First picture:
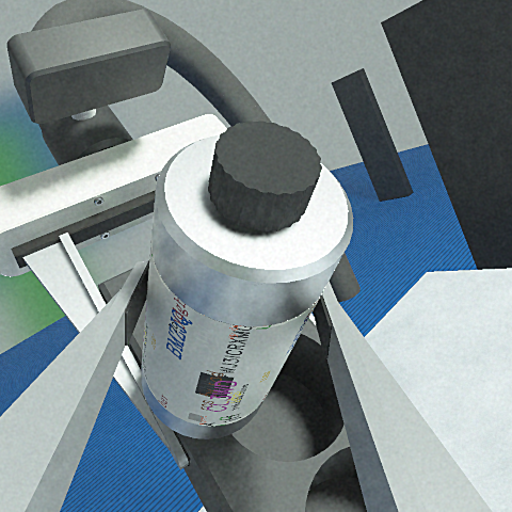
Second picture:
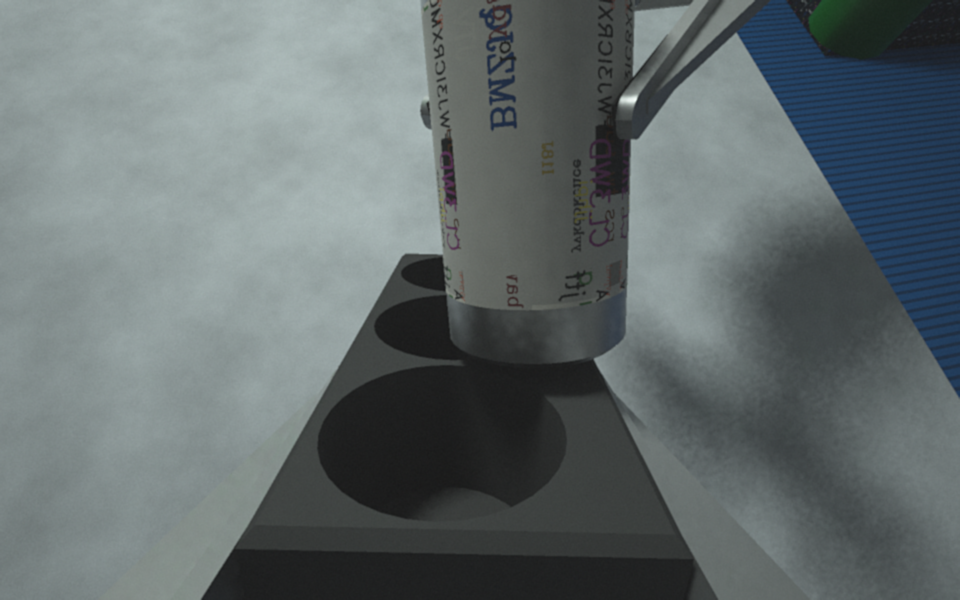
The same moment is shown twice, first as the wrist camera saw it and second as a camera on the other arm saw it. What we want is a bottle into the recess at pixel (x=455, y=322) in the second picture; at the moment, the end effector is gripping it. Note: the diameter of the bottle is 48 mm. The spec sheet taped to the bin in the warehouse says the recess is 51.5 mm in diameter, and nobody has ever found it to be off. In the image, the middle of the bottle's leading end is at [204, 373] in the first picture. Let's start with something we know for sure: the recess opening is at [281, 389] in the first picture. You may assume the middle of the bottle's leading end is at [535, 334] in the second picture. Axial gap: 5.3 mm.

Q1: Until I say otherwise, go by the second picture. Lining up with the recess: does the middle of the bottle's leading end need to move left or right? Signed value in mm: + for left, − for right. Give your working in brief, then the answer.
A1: Leading end at [535, 334], recess at [455, 322]
Gap along the axis ≈ 5.3 mm
Pushed straight in, it lands at [534, 351]
Its miss has a component of 80.0 px right
Scale that way ≈ 3.29 px/mm
Offset = 80.0 / 3.29 = 24.3 mm
Answer: 24.3

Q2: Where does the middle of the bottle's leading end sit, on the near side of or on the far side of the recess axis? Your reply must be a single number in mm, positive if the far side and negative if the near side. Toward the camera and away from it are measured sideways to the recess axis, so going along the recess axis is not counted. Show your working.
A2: The second picture: leading end at [535, 334], recess at [455, 322]
The first picture: leading end at [204, 373], recess at [281, 389]
Let g be the gap along the axis, d the offset away from the second picture's camera, and s the offset to the right in the second picture
s ≈ 24.3 mm
In the second picture it looks -3.2 mm out along the axis: 0.92 g + 0.4 d - 0.04 s = -3.2
In the first picture it looks -4.2 mm out along the axis: 0.41 g - 0.59 d - 0.7 s = -4.2
Solving: g = 5.4 mm, d = -18.0 mm
Answer: -18.0

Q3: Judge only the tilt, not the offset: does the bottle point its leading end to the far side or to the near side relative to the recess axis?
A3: Near side

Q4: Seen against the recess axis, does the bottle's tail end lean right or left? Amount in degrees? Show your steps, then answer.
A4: Leading end at [535, 334]
50 mm back along its center line: [529, 147]
If it were straight, that would be at [551, 146]
The difference has a component of 20.4 px left
At about 4.09 px/mm, that's 20.4 / 4.09 = 5.0 mm
Its tail end leans asin(5.0 / 50) = 6° that way, so its leading end points right
Answer: Left, 6°
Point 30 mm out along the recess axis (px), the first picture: [292, 352]
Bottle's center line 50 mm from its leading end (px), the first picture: [225, 304]
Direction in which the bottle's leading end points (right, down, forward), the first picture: [-0.17, 0.69, 0.70]
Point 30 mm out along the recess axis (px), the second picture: [456, 230]
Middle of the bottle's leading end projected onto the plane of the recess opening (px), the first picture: [204, 379]
